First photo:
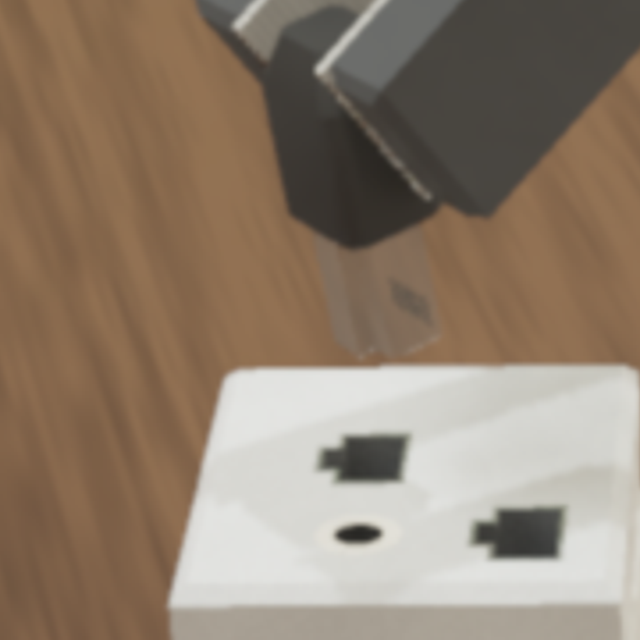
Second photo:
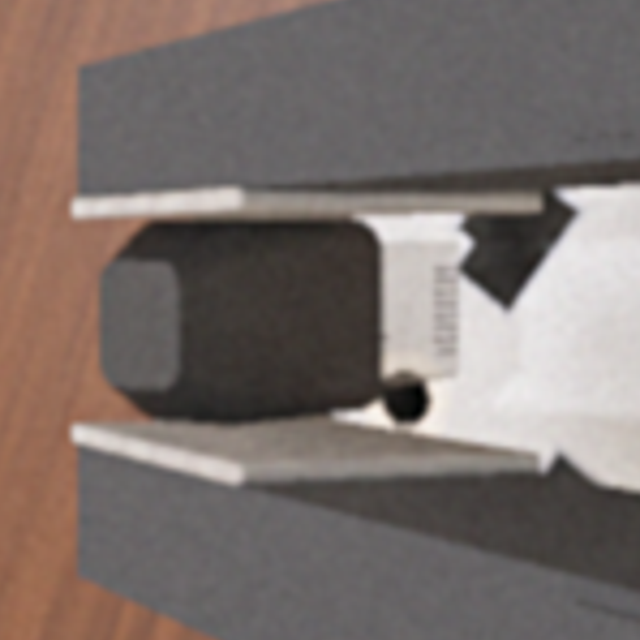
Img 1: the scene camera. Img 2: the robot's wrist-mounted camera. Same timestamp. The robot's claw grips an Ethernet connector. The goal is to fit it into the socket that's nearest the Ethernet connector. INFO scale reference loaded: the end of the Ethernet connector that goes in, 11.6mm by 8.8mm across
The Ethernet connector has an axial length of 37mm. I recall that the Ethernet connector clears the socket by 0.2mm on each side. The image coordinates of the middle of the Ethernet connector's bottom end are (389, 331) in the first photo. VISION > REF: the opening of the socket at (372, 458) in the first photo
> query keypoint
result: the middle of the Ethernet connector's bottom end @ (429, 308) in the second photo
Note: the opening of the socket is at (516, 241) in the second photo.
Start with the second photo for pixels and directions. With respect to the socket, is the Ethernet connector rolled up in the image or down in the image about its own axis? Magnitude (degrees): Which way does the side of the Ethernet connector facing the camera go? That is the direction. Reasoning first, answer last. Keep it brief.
Across its leading end, its midline runs from (428, 241) to (429, 375)
Matched to the socket, that would run from (463, 254) to (396, 360)
So it's rolled about 37° up in the image
=> Up, 37 deg
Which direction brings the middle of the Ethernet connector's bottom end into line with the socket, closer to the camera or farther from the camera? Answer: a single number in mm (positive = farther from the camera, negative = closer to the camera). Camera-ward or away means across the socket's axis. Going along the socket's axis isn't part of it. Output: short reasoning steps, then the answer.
The second photo: leading end at (429, 308), socket at (516, 241)
The first photo: leading end at (389, 331), socket at (372, 458)
Let g be the gap along the axis, d the offset away from the second photo's camera, and s the offset downward in the second photo
s ≈ 5.8 mm
In the second photo it looks 7.4 mm out along the axis: 0.39 g + 0.92 d - 0.04 s = 7.4
In the first photo it looks 13.9 mm out along the axis: 0.9 g - 0.24 d - 0.36 s = 13.9
Solving: g = 17.9 mm, d = 0.7 mm
=> -0.7
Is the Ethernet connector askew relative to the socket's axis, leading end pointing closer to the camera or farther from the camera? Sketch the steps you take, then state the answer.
If it were straight, the Ethernet connector would be seen about 25° from end-on
It's seen about 34° from end-on
Its tail end leans 34 - 25 = 9° farther from the camera, so its leading end points closer to the camera
=> Closer
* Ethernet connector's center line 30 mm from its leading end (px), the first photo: (340, 89)
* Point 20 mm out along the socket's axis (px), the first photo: (364, 295)
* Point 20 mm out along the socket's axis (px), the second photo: (424, 241)
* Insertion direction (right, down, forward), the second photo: [0.57, -0.01, 0.82]
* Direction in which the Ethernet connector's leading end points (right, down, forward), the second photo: [0.69, -0.01, 0.72]
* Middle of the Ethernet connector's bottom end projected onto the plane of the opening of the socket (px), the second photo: (511, 302)
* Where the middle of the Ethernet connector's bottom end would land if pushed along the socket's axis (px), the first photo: (395, 477)
